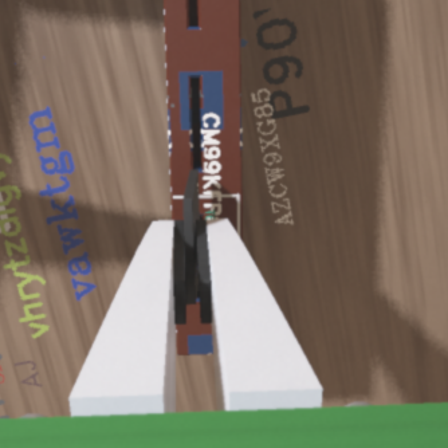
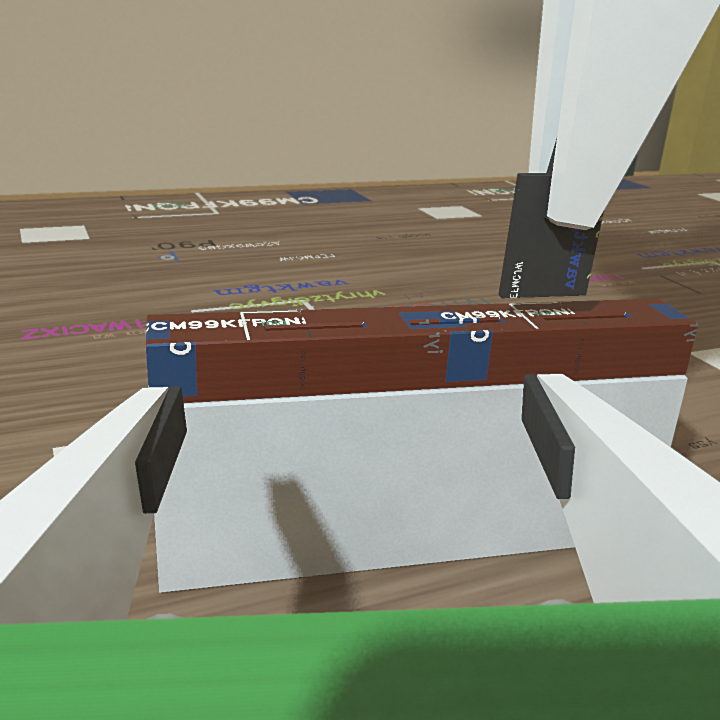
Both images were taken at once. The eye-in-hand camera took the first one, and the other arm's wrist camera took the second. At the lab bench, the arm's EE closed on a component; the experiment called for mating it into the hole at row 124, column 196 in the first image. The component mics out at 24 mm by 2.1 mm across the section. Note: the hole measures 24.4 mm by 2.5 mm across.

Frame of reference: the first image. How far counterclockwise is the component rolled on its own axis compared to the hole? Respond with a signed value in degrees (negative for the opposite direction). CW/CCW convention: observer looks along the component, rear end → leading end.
0
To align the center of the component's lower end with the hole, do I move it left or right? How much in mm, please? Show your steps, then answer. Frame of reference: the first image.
Leading end at (195, 214), hole at (196, 124)
Gap along the axis ≈ 6.7 mm
Pushed straight in, it lands at (195, 208)
Its miss has a component of 1.4 px left
Scale that way ≈ 3.74 px/mm
Offset = 1.4 / 3.74 = 0.4 mm
Answer: Right, 0.4 mm
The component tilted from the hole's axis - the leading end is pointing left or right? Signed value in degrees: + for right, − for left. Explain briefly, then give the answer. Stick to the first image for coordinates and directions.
Leading end at (195, 214)
30 mm back along its center line: (189, 250)
If it were straight, that would be at (197, 250)
The difference has a component of 8.0 px left
At about 4.59 px/mm, that's 8.0 / 4.59 = 1.7 mm
Its rear end leans asin(1.7 / 30) = 3° that way, so its leading end points right
Answer: 3
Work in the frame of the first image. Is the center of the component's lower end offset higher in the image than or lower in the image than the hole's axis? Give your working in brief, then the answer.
Leading end at (195, 214), hole at (196, 124)
Gap along the axis ≈ 6.7 mm
Pushed straight in, it lands at (195, 208)
Its miss has a component of 83.4 px down in the image
Scale that way ≈ 3.67 px/mm
Offset = 83.4 / 3.67 = 22.7 mm
Answer: Lower
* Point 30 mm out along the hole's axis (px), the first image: (199, 142)
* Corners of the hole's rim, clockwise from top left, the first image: (190, 77), (200, 77), (202, 169), (193, 170)
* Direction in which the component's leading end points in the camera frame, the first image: [0.04, -0.24, 0.97]
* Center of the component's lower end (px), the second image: (542, 295)
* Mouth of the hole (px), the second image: (456, 320)
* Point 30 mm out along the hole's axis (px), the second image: (469, 206)
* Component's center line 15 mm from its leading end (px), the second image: (552, 240)
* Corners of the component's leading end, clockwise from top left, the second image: (498, 295), (582, 292), (586, 295), (501, 298)
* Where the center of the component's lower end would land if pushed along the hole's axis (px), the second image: (538, 319)
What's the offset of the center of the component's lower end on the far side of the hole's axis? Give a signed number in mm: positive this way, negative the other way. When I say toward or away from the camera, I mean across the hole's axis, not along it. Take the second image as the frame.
8.6
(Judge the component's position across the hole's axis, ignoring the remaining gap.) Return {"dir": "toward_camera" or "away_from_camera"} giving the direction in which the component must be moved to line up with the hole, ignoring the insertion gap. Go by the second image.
{"dir": "toward_camera"}
